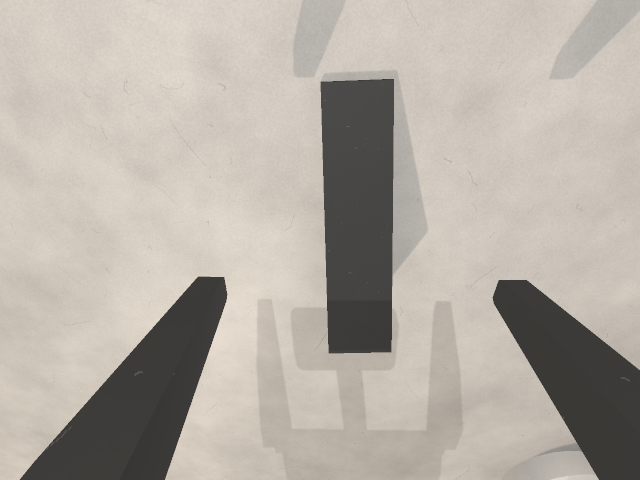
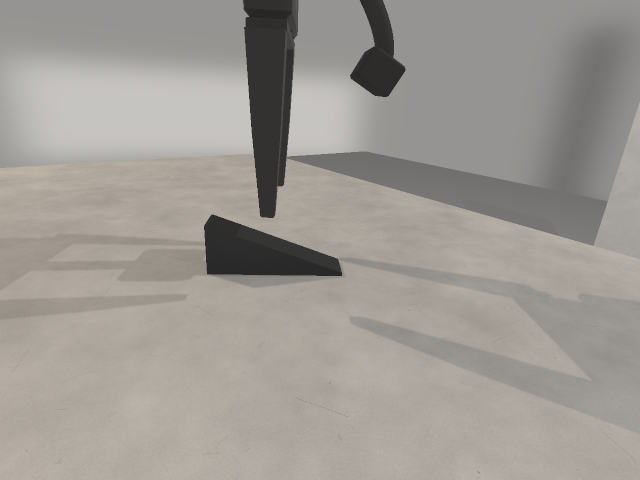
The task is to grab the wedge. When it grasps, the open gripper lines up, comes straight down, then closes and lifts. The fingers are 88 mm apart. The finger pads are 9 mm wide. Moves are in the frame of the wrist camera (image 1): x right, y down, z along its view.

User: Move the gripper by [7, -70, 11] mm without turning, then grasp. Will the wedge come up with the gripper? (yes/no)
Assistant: no

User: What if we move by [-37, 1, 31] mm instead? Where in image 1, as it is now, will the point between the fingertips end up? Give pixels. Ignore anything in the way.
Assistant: [262, 279]

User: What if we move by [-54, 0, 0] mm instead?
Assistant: [195, 287]

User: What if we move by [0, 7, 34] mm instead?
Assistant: [350, 293]

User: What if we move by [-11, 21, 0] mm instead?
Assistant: [326, 351]

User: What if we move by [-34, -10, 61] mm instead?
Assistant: [278, 251]

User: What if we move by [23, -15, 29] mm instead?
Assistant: [407, 242]
